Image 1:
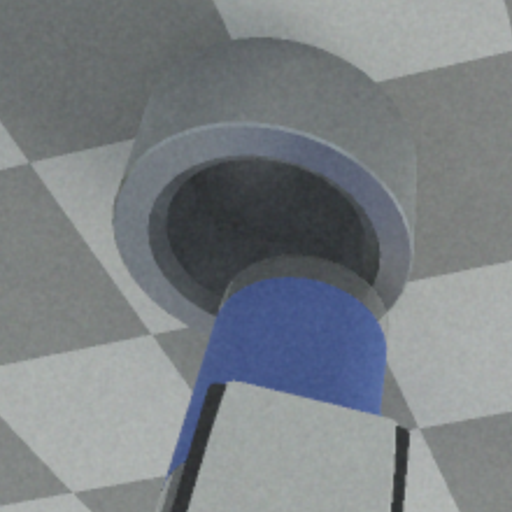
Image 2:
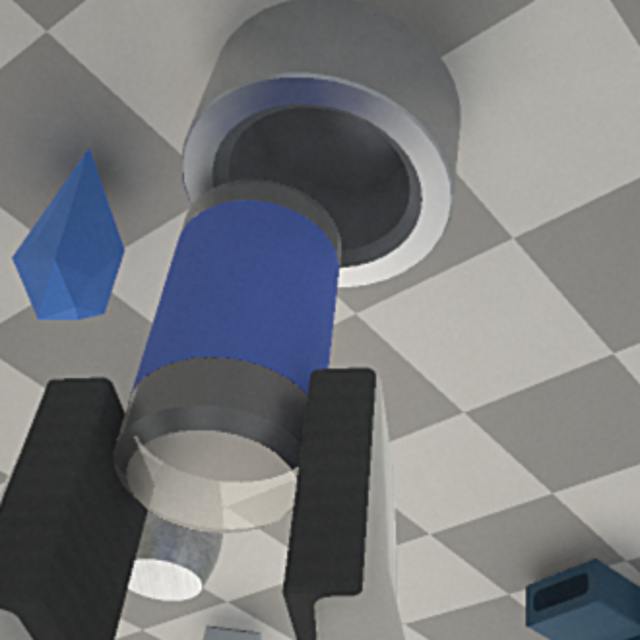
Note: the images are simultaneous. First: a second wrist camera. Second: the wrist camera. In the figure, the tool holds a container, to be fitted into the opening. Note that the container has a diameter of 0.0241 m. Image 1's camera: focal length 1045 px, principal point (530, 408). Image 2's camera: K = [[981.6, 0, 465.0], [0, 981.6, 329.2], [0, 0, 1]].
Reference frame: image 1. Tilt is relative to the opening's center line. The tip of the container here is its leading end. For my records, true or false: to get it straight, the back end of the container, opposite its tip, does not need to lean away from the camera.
False

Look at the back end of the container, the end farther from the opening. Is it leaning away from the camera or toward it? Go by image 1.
Toward it

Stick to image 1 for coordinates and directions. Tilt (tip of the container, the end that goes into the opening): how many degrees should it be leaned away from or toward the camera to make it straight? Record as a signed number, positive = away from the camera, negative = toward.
-4°

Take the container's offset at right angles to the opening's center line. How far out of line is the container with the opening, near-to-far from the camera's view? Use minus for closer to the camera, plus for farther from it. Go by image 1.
+9.9 mm

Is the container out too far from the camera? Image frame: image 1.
Yes

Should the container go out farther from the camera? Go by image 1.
No

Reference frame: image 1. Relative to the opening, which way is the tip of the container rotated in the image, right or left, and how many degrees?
Right, 3 degrees

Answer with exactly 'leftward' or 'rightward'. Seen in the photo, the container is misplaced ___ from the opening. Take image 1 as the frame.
rightward
